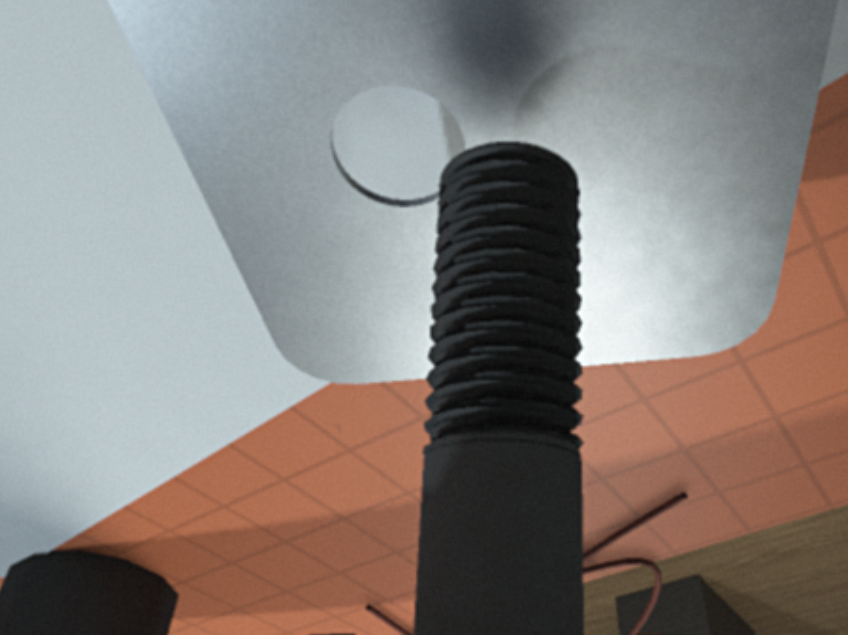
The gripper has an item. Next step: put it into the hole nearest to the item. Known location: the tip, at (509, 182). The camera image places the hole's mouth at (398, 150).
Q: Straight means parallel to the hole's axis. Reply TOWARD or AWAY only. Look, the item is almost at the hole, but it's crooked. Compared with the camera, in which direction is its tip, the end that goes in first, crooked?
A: TOWARD
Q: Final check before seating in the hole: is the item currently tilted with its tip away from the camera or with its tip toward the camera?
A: It is tilted with its tip 22° toward the camera.
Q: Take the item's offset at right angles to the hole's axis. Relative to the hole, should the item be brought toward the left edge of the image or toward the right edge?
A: It should be brought toward the left edge.
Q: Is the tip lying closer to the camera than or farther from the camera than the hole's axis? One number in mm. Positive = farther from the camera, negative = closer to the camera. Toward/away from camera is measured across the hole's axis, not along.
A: -5.0
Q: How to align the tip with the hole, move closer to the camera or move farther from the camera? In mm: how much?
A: farther, 5.0 mm
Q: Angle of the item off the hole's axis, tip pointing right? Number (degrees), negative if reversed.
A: -1
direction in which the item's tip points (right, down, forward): [0.03, -0.95, 0.32]
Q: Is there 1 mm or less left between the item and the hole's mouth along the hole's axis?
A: no
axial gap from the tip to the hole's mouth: 13.6 mm
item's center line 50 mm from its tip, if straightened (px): (515, 481)
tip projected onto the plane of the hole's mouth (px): (508, 130)
